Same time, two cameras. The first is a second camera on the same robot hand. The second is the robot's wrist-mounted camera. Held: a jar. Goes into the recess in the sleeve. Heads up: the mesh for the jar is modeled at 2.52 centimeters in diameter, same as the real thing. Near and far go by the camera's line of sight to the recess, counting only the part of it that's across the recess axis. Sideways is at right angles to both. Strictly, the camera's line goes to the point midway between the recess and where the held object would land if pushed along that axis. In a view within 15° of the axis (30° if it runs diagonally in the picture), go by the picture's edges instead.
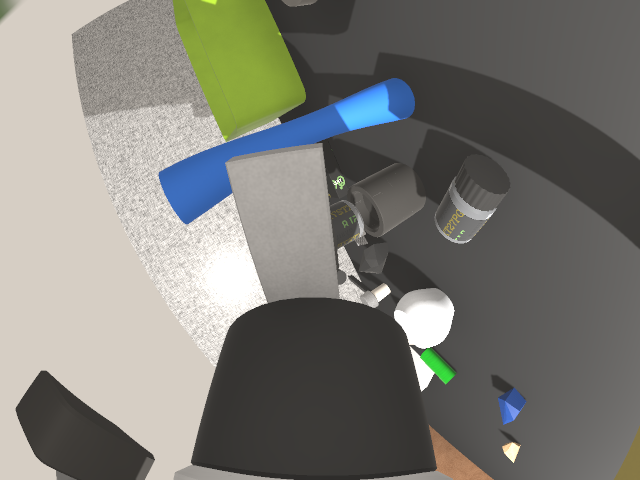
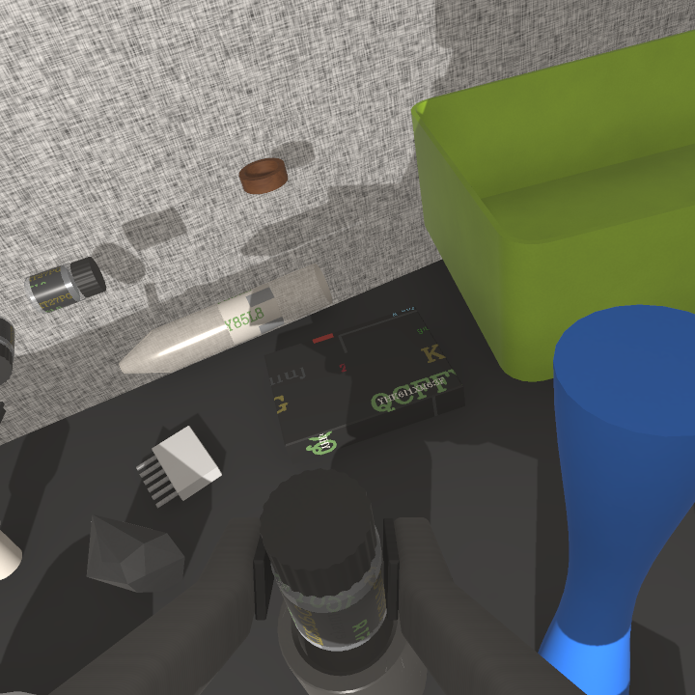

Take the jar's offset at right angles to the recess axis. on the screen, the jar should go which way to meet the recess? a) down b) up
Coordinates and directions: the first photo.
a
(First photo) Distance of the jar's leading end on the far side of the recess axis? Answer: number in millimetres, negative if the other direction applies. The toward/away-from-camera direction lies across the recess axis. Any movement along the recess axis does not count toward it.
-0.6
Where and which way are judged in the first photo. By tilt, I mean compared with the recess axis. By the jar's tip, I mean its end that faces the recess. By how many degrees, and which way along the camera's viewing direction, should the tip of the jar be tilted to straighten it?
3° toward the camera
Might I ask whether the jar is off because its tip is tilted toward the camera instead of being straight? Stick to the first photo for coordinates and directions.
No
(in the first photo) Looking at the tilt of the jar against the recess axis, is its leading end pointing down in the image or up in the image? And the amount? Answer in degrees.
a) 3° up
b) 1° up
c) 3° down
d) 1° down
c
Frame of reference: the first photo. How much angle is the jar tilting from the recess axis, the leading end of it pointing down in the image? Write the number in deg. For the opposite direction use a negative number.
3
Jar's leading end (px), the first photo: (353, 217)
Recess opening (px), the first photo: (364, 212)
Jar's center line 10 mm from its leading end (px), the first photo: (340, 224)
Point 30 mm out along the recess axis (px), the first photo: (325, 235)
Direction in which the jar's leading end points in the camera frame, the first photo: [0.85, -0.44, 0.29]
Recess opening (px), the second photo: (343, 616)
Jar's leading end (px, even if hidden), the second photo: (340, 602)
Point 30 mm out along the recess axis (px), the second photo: (318, 563)
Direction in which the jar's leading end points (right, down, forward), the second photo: [0.12, 0.73, 0.67]
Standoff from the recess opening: 8.8 mm
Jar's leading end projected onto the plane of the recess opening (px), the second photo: (347, 616)
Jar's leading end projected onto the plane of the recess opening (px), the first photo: (364, 210)
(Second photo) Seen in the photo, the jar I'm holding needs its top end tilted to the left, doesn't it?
Yes
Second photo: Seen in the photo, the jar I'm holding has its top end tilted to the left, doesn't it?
No
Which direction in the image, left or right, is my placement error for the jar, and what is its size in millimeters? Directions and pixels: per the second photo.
Right, 0.8 mm
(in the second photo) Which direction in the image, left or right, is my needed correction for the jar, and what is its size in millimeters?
Left, 0.8 mm
